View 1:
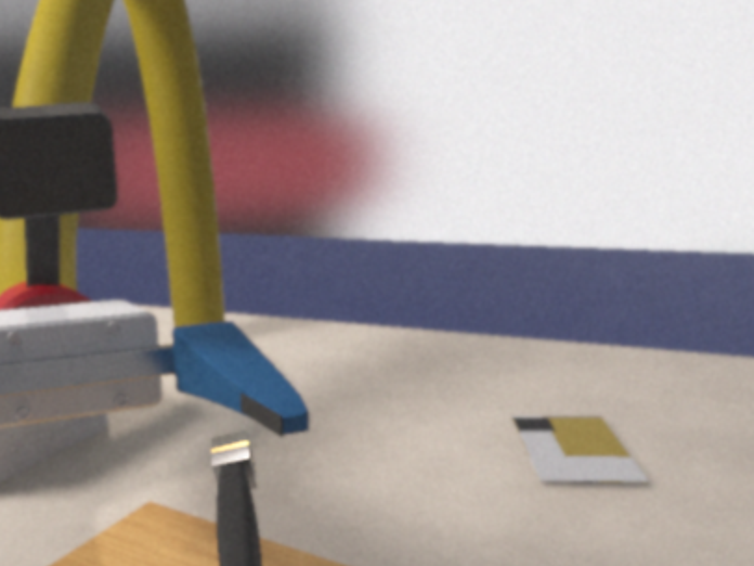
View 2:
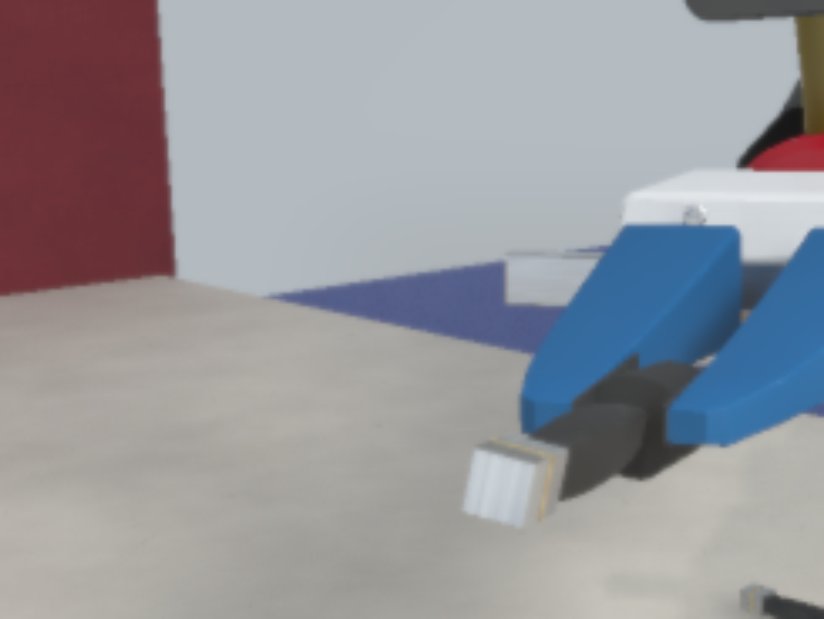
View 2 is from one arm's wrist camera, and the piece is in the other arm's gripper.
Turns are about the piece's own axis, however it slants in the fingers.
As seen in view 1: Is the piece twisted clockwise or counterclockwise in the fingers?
counterclockwise
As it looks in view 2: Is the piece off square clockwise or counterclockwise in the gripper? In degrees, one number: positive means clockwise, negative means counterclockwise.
11
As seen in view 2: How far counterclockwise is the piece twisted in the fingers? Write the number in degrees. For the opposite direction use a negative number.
-11
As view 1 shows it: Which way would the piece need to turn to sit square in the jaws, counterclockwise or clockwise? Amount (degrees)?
clockwise, 11 deg
